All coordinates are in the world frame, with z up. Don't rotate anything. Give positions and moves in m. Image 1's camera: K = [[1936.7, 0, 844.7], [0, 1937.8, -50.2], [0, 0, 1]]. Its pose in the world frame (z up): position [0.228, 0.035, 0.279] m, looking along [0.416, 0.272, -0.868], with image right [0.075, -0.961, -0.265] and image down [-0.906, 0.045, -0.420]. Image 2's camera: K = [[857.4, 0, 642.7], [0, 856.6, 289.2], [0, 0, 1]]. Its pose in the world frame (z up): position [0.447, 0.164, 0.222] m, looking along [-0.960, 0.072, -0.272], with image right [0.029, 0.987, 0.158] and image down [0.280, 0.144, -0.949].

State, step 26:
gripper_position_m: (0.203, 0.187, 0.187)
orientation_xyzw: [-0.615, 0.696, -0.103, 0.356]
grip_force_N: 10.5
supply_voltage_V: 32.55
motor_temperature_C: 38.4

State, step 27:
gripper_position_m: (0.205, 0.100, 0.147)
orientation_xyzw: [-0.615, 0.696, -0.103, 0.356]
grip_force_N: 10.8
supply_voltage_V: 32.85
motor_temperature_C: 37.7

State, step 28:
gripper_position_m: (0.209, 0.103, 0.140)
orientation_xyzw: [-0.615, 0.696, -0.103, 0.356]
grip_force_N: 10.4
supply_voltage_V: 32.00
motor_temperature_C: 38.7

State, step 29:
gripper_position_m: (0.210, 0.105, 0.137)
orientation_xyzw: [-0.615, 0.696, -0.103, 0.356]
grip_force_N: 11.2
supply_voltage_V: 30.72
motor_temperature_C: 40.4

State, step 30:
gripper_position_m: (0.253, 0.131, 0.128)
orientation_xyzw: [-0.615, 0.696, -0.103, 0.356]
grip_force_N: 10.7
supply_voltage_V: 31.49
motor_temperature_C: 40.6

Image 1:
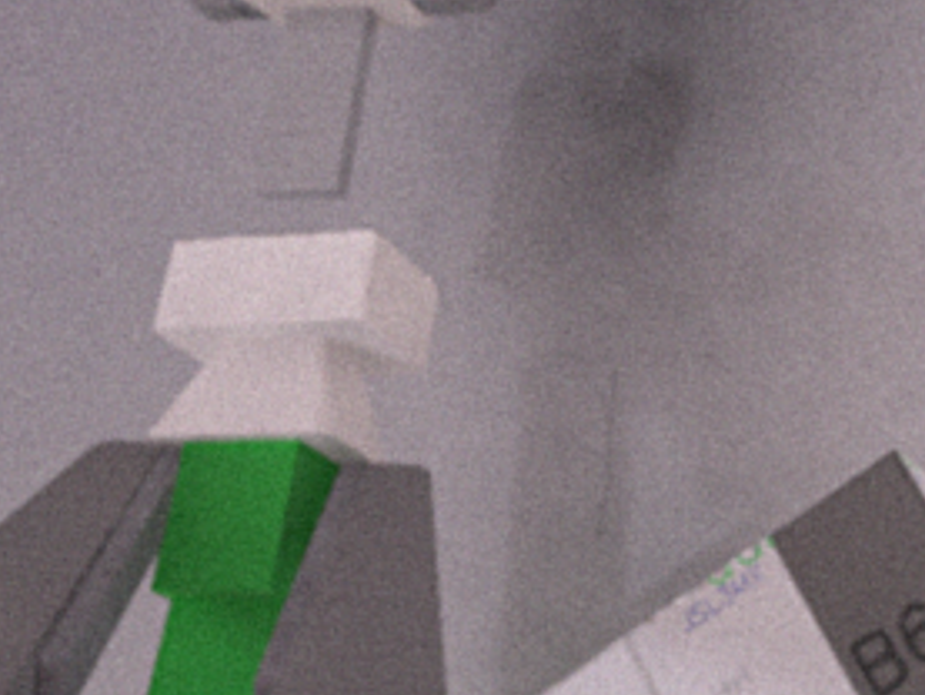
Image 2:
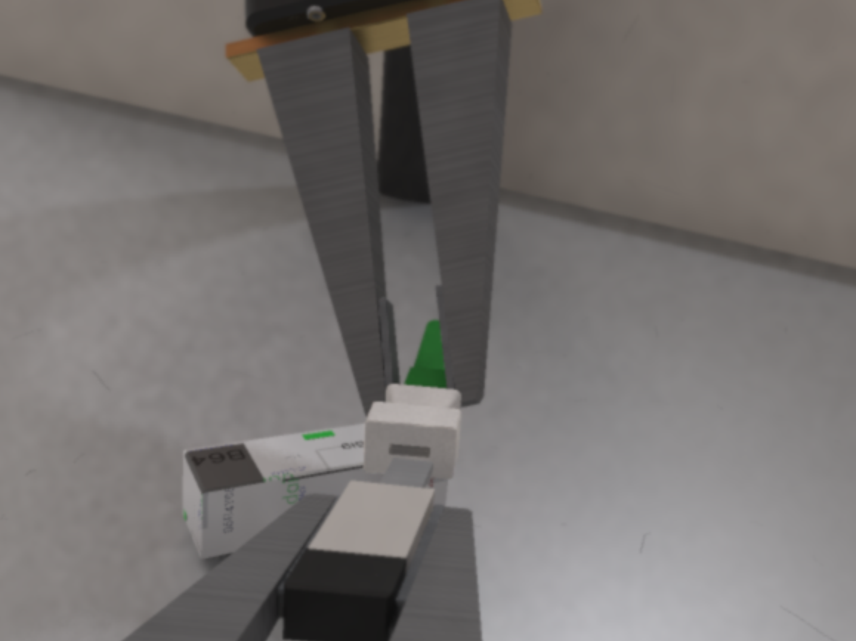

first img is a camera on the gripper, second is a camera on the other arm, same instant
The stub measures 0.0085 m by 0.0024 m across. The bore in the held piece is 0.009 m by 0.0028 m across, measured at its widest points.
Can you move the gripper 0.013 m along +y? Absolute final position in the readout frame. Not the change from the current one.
(0.253, 0.144, 0.128)

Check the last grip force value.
10.7 N

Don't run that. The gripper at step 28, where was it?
(0.209, 0.103, 0.140)
